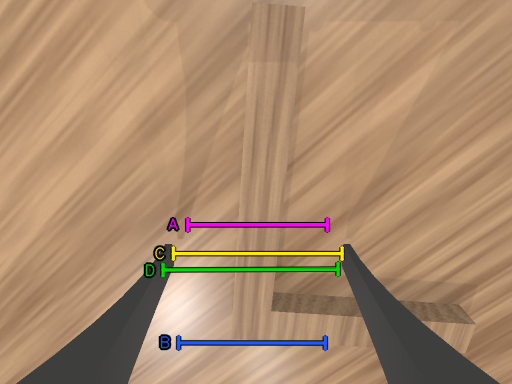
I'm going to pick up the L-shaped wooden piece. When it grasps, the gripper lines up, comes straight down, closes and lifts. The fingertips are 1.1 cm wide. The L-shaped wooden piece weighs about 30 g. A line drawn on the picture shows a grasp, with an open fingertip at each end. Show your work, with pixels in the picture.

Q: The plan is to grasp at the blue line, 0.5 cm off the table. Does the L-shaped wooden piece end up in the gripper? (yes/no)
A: Open fingertips: (178, 342) and (325, 343)
Way in: clear.
Between the pads: nothing. They close 0.2 cm to the side of it.
Answer: no
